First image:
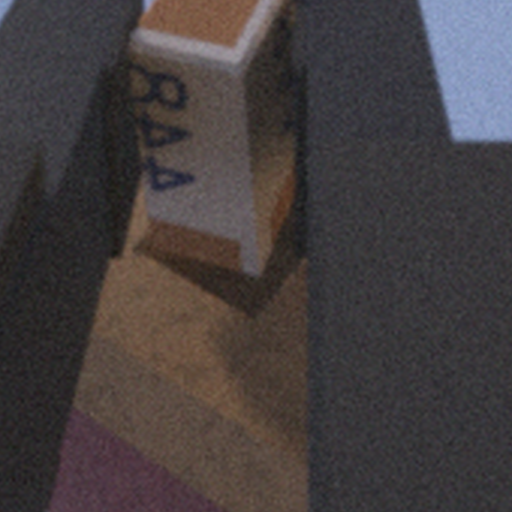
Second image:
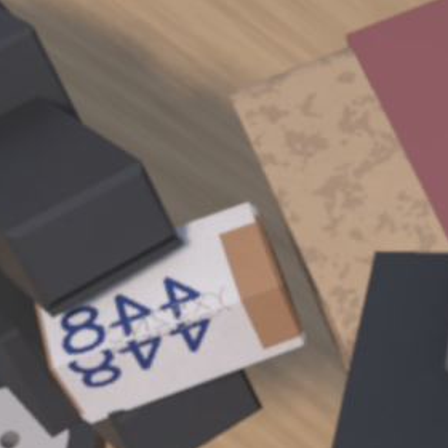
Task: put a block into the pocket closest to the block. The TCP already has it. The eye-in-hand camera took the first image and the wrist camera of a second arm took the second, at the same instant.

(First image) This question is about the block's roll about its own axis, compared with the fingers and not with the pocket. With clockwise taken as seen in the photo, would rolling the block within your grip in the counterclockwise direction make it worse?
No
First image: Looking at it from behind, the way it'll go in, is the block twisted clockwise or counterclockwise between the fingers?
clockwise
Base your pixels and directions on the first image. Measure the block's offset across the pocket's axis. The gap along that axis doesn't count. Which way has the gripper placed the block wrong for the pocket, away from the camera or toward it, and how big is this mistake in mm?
Toward the camera, 0.9 mm.
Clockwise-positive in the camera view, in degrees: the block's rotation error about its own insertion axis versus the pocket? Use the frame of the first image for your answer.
-15°
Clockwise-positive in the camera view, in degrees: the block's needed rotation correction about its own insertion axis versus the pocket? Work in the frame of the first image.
15°
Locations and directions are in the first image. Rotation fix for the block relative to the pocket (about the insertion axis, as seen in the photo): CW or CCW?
CW
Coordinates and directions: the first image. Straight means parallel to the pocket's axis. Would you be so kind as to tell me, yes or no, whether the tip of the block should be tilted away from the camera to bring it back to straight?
No
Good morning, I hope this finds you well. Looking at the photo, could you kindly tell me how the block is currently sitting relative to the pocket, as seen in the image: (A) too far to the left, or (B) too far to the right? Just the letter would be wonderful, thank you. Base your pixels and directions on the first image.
A
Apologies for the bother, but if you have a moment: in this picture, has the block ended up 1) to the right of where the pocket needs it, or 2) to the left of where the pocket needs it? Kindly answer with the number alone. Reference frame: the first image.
2
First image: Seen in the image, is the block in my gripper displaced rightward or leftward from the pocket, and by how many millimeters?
Leftward, 1.9 mm
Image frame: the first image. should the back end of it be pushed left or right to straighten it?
right
